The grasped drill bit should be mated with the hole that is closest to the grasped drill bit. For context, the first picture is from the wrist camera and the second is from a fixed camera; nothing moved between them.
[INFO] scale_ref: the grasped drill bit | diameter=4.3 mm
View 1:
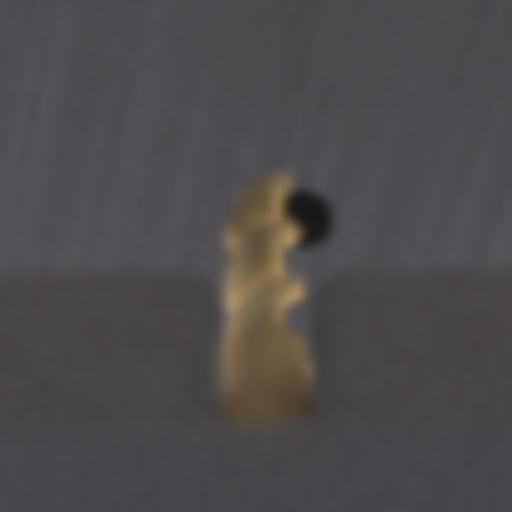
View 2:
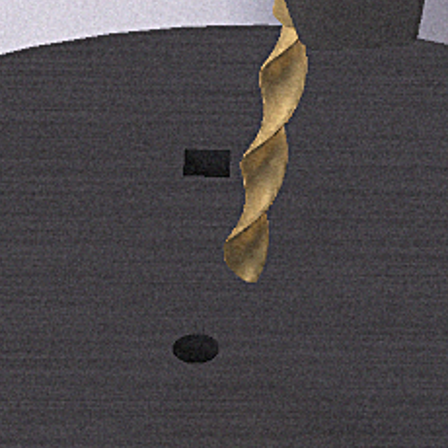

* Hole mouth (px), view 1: (301, 219)
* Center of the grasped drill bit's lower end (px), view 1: (262, 194)
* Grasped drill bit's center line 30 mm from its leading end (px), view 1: (265, 353)
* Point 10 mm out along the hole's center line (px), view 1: (288, 283)
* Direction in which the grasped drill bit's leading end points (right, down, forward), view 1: [-0.01, -0.42, 0.91]
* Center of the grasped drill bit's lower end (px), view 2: (241, 269)
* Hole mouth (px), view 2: (195, 348)
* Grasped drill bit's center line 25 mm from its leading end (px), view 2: (284, 67)
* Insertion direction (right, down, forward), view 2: [-0.05, 0.82, 0.57]
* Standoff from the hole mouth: 7 mm
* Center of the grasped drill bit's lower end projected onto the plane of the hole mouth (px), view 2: (241, 329)
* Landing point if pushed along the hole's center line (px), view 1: (273, 151)
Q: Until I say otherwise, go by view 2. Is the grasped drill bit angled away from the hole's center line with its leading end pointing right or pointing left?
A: Left
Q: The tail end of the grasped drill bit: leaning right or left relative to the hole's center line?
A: Right
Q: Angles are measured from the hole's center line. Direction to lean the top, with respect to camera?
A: Away from the camera.
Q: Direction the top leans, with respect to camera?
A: Toward the camera.
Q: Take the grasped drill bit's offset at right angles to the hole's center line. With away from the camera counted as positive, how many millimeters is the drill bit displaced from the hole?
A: 3 mm
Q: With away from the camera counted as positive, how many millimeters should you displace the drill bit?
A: -3 mm
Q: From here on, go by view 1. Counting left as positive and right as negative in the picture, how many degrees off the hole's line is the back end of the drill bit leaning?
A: -4°
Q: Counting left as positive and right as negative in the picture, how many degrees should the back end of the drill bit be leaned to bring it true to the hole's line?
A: 4°
